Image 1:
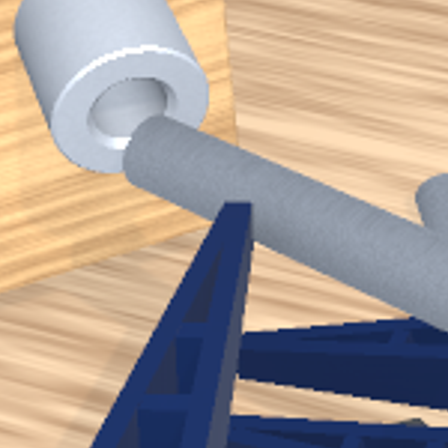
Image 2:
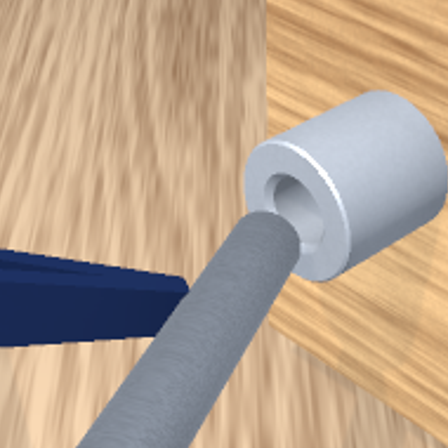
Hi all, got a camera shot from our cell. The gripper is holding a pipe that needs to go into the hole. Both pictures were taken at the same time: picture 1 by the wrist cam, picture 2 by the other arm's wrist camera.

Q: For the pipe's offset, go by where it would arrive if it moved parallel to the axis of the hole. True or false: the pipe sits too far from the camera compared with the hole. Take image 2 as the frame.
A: True
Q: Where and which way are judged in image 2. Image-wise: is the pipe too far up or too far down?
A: Too far down
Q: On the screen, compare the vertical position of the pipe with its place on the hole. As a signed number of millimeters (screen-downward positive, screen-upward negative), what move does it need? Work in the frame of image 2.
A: -2 mm
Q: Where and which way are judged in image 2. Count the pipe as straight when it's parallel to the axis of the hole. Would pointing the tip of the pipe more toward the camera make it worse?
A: No
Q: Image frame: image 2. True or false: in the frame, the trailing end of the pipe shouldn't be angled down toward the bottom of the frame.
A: True
